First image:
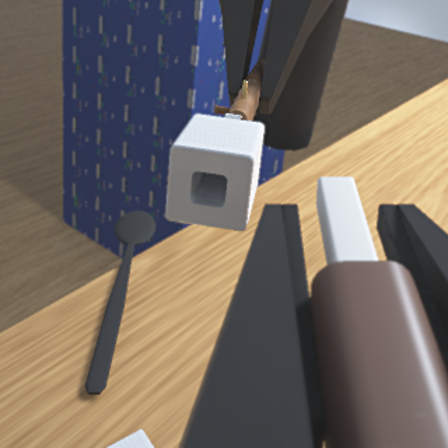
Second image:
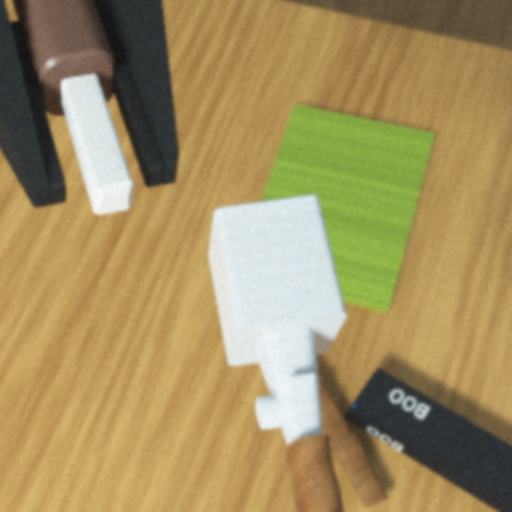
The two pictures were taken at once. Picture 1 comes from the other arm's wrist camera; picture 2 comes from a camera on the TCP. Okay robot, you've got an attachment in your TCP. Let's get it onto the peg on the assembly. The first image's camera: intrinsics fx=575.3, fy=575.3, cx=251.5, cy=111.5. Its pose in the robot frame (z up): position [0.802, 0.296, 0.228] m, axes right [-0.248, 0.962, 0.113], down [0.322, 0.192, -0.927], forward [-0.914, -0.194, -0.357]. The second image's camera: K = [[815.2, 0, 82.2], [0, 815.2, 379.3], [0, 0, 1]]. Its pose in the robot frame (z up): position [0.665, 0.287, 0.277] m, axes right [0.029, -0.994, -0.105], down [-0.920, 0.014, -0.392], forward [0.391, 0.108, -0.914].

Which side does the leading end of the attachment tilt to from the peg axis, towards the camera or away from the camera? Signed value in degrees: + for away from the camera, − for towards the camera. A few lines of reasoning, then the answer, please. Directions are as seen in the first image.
Leading end at (208, 189)
50 mm back along its center line: (247, 102)
If it were straight, that would be at (223, 72)
The difference has a component of 29.3 px away from the camera
At about 3.93 px/mm, that's 29.3 / 3.93 = 7.5 mm
Its rear end leans asin(7.5 / 50) = 9° that way, so its leading end points towards the camera
=> -9

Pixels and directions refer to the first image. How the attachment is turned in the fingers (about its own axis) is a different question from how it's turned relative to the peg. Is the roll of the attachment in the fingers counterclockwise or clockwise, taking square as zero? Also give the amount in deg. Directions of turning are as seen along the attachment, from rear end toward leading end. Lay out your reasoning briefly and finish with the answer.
Across its leading end, its midline runs from (167, 183) to (250, 195)
Square in the fingers, that would run from (167, 183) to (250, 195)
So it's rolled about 0°
=> 0°

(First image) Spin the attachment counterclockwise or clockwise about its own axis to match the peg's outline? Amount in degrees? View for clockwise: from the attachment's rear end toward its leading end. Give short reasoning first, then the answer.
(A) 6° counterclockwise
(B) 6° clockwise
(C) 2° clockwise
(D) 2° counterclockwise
Across its leading end, its midline runs from (167, 183) to (250, 195)
Matched to the peg, that would run from (167, 187) to (250, 191)
So it's rolled about 6° counterclockwise
=> B

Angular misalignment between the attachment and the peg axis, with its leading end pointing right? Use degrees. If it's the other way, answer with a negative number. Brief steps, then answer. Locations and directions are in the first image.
Leading end at (208, 189)
50 mm back along its center line: (247, 102)
If it were straight, that would be at (223, 72)
The difference has a component of 22.1 px right
At about 4.24 px/mm, that's 22.1 / 4.24 = 5.2 mm
Its rear end leans asin(5.2 / 50) = 6° that way, so its leading end points left
=> -6

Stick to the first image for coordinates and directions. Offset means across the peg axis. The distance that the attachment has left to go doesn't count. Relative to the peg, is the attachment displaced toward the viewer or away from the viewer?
Away from the viewer

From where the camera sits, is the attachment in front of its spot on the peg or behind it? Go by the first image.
behind

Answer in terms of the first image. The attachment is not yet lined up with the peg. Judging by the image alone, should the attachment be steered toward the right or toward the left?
Toward the right

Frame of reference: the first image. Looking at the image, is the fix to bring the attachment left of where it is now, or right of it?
The fix is to bring it right.
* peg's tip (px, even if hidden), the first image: (333, 189)
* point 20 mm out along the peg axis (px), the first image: (319, 127)
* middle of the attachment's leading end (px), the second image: (260, 226)
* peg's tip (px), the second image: (114, 202)
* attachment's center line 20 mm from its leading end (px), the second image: (289, 367)
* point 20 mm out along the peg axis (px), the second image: (155, 330)
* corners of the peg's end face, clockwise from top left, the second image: (101, 195), (129, 190), (128, 209), (100, 214)
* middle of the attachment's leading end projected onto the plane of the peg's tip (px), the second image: (247, 195)
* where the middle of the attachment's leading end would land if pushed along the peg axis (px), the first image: (205, 209)

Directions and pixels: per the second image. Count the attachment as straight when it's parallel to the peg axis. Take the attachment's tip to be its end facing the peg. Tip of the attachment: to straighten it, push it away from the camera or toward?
Away

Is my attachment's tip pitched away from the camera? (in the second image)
No.
